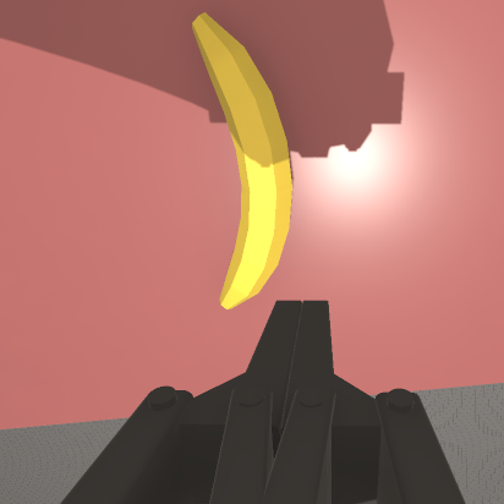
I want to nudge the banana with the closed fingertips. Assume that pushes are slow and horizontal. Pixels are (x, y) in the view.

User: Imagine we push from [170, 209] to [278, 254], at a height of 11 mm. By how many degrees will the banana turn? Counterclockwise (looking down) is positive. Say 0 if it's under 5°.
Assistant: 26
